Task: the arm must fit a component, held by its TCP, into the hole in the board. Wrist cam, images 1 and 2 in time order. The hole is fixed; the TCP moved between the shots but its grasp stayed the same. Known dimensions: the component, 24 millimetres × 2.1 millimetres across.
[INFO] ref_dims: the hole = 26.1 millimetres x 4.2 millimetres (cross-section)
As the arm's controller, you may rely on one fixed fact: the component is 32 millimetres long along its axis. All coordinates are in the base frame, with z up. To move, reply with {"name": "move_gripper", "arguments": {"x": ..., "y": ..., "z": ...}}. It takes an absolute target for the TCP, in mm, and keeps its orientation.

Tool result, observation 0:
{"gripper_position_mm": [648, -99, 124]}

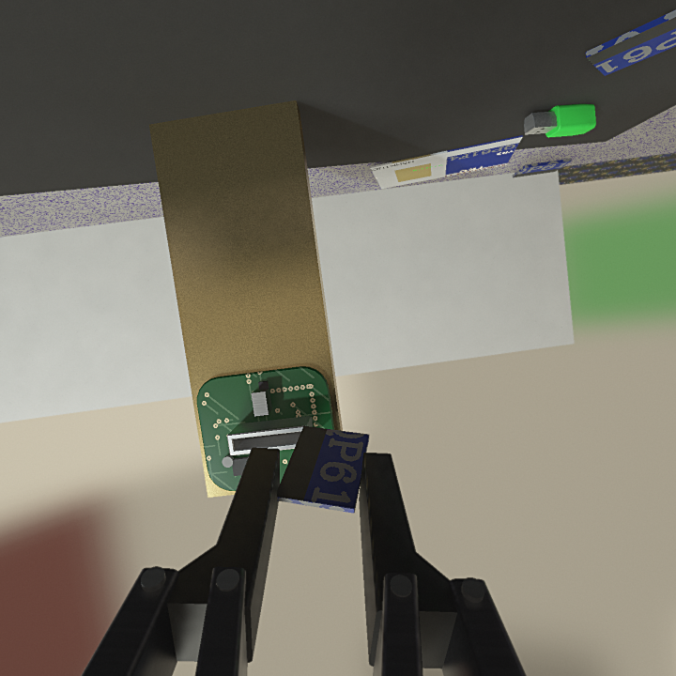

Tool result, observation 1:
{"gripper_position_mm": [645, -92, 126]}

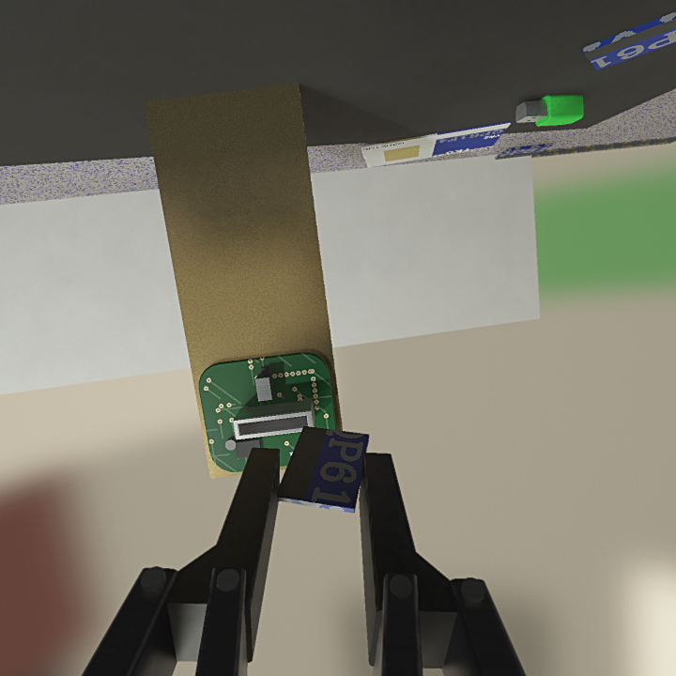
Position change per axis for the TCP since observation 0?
[-3, 7, 2]
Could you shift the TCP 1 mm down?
{"name": "move_gripper", "arguments": {"x": 645, "y": -92, "z": 125}}
